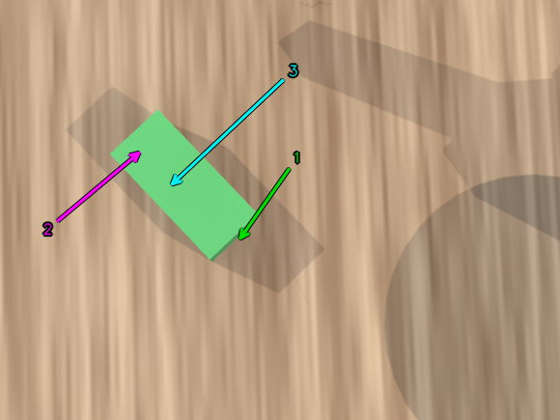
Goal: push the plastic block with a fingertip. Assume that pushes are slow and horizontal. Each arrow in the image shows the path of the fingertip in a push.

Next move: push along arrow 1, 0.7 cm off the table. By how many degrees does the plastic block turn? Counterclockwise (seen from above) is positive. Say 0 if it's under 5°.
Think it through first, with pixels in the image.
The push goes from (288, 169) to (240, 238).
In the image, it goes mostly down.
The center of mass is at (185, 187).
The push's line passes right of the center of mass.
Pushing down, right of the center of mass, turns it clockwise.
Answer: -29
